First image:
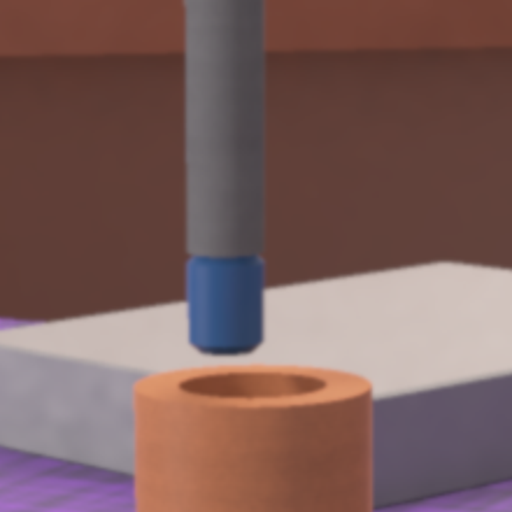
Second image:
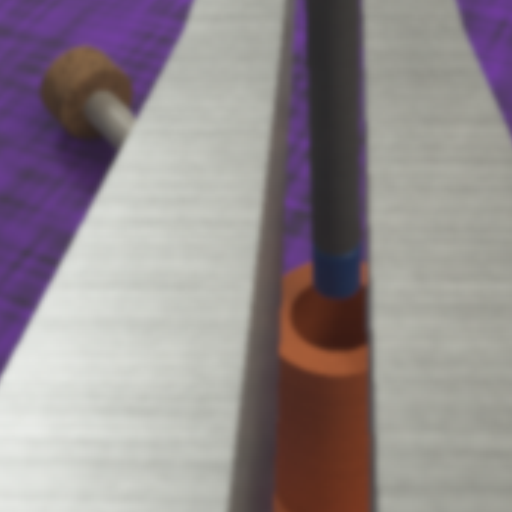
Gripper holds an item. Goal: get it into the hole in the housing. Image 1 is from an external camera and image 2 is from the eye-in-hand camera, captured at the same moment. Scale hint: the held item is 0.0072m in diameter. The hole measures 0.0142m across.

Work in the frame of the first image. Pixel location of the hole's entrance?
(252, 385)
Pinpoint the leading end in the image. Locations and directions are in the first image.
(226, 351)
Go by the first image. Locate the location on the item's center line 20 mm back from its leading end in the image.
(225, 141)
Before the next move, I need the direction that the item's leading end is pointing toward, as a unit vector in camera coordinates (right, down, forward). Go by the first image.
[0.02, 0.98, 0.18]
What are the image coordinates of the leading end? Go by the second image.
(336, 285)
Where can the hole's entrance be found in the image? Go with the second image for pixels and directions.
(337, 314)
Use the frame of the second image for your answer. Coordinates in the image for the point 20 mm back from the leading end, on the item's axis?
(335, 181)
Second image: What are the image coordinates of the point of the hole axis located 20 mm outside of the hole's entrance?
(335, 211)
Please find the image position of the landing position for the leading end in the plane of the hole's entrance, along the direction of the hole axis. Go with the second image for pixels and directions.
(337, 301)
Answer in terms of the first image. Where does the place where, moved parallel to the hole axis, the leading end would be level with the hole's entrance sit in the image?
(226, 384)
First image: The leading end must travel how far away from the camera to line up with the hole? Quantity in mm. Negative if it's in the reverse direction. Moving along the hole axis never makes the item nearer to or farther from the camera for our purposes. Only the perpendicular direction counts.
-0.1
